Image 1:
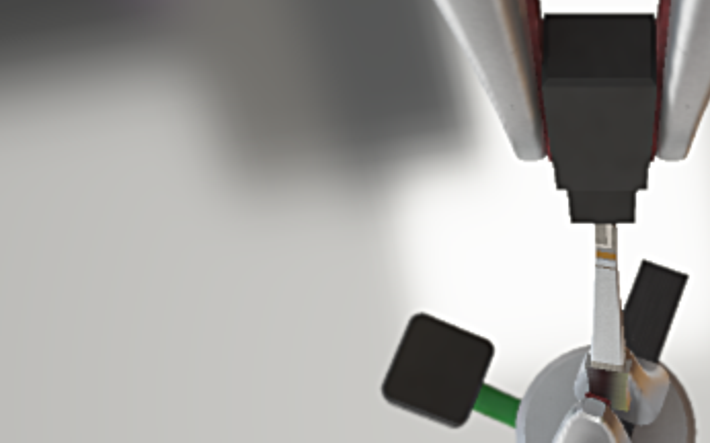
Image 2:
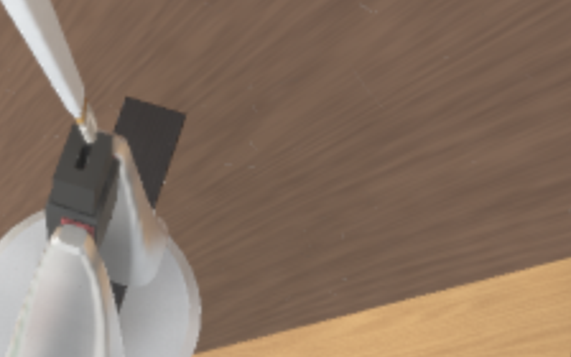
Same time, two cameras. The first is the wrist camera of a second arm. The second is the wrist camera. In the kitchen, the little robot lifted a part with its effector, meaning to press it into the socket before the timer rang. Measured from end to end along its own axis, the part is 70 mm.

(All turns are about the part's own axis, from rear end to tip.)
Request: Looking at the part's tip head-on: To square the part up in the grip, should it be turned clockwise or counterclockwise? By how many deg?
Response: 10° clockwise

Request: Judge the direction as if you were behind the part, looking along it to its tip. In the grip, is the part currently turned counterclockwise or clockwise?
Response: Clockwise
